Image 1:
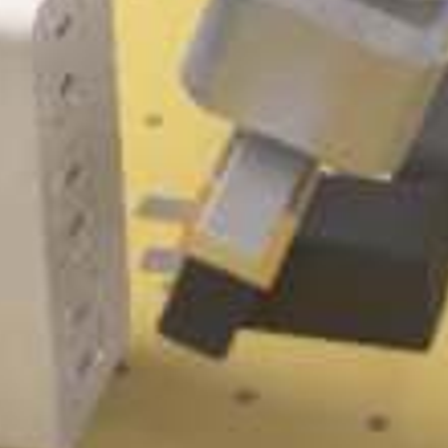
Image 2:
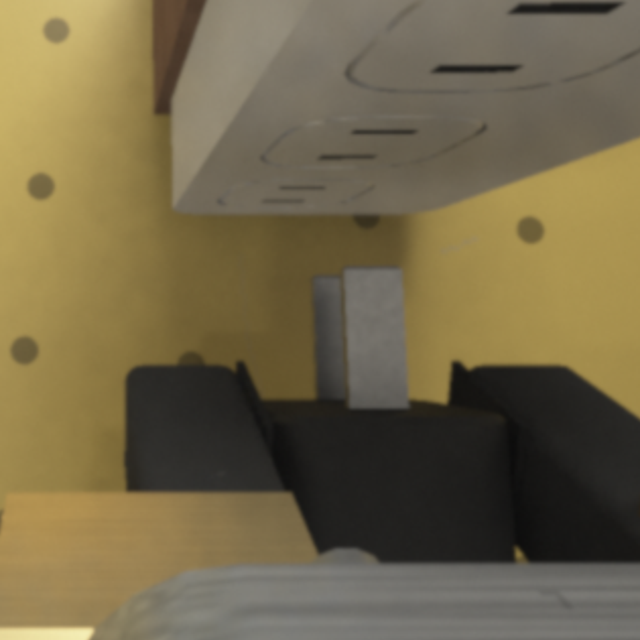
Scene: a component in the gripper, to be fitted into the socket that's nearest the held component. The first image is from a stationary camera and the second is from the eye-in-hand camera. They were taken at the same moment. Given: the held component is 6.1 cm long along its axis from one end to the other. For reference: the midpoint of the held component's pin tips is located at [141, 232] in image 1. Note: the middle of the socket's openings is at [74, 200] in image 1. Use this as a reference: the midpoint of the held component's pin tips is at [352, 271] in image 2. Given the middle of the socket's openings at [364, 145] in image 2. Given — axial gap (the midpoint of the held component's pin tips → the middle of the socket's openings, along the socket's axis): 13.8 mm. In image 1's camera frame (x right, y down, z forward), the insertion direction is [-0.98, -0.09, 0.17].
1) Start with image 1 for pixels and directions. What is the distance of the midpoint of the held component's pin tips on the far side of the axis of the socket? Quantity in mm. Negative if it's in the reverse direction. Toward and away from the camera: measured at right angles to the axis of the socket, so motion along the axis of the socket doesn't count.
3.3

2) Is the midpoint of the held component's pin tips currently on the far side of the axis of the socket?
yes

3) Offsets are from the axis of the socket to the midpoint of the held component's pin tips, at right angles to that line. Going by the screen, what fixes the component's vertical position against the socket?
Bring it higher

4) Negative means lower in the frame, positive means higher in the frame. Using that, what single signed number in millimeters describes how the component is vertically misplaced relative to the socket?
-4.5 mm

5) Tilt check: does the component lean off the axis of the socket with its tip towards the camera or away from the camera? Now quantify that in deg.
0 deg

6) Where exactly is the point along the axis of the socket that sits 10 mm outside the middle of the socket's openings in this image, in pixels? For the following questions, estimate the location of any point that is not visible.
[121, 206]

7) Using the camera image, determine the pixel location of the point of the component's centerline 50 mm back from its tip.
[383, 263]

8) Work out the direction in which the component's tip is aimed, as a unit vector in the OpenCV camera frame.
[-0.98, -0.08, 0.18]

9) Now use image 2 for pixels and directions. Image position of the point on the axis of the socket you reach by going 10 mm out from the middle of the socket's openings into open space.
[368, 233]

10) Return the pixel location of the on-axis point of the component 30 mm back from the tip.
[364, 537]

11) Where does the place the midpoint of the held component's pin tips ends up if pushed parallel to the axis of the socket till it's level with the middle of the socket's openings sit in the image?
[347, 155]

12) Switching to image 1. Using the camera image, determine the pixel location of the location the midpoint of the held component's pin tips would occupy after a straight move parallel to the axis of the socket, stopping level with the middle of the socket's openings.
[75, 223]
